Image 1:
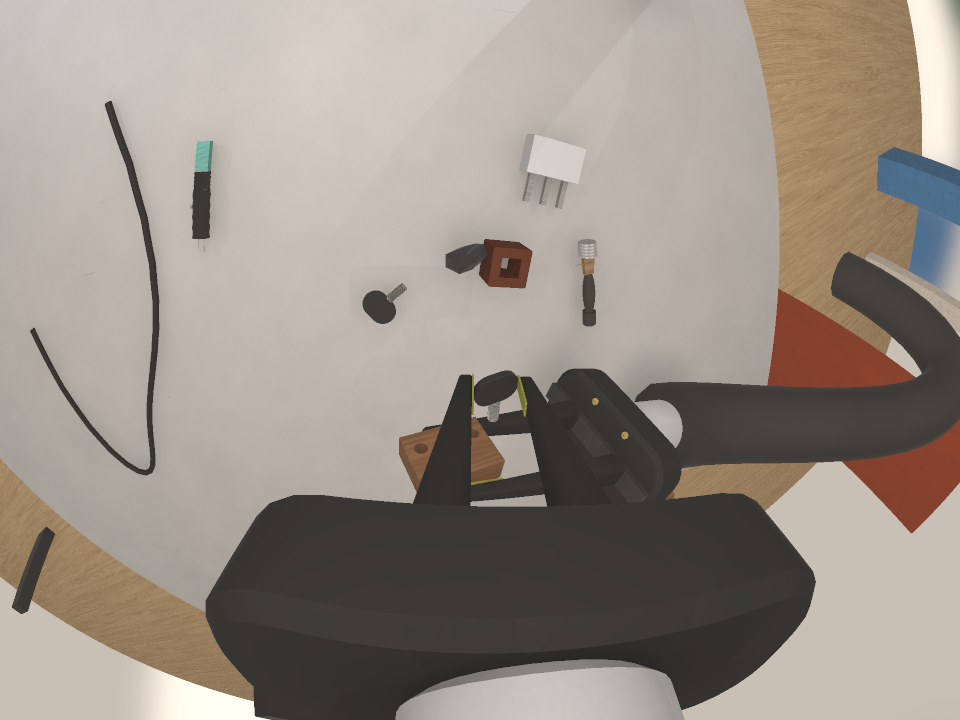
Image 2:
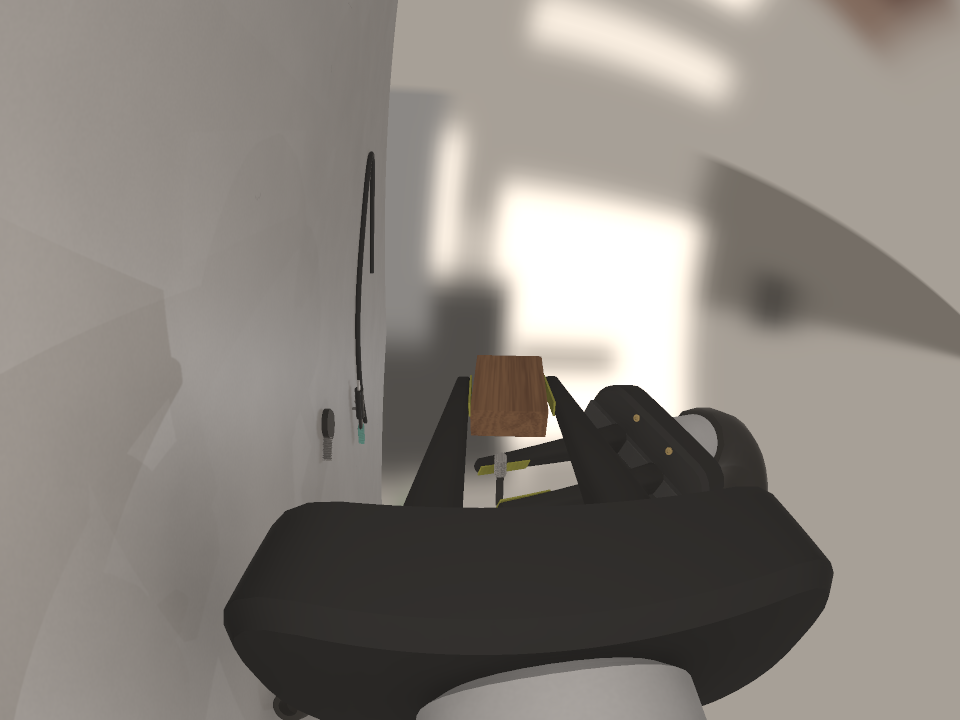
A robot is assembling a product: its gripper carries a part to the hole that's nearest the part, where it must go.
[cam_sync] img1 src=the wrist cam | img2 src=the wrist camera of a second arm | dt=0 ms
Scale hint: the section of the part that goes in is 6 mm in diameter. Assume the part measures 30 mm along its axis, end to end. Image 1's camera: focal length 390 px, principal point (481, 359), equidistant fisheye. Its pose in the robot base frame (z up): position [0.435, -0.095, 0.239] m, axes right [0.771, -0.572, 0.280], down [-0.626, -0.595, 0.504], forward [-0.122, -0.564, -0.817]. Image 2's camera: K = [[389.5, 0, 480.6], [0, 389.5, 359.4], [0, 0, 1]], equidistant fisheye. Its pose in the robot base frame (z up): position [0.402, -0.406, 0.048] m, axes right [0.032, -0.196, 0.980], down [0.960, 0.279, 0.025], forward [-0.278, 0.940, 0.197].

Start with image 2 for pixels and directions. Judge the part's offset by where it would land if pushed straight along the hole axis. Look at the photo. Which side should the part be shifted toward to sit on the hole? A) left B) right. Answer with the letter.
A

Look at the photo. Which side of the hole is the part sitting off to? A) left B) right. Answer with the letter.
B

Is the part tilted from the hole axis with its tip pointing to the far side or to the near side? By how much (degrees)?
Near side, 6°

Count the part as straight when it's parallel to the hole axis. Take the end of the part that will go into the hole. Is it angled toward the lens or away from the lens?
Toward the lens

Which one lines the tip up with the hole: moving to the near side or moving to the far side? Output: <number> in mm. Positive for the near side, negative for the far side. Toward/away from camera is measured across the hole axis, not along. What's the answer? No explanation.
-9.1

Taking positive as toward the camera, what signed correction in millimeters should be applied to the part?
-9.1 mm

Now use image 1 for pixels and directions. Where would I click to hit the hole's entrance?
(472, 432)

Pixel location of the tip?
(492, 418)

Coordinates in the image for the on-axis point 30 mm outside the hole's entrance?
(480, 391)

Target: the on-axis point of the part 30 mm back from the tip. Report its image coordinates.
(497, 375)

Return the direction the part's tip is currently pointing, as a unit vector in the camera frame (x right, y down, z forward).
[-0.05, 0.76, 0.65]

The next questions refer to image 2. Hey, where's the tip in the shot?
(500, 457)

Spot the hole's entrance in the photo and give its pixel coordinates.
(496, 427)

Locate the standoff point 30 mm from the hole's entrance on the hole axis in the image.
(495, 470)

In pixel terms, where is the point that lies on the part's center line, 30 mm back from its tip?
(499, 491)

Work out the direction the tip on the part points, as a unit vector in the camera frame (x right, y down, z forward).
[-0.02, -0.79, -0.61]

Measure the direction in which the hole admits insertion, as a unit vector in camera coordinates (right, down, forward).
[-0.01, -0.85, -0.53]

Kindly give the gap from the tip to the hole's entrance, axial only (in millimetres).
10.5 mm

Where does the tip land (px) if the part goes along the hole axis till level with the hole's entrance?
(501, 440)

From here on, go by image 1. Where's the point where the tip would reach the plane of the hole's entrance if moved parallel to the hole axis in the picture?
(489, 431)

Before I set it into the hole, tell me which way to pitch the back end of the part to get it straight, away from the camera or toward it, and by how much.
Away from the camera by 4°

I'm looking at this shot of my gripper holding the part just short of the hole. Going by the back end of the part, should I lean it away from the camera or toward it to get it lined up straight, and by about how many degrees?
Away from the camera, 4°
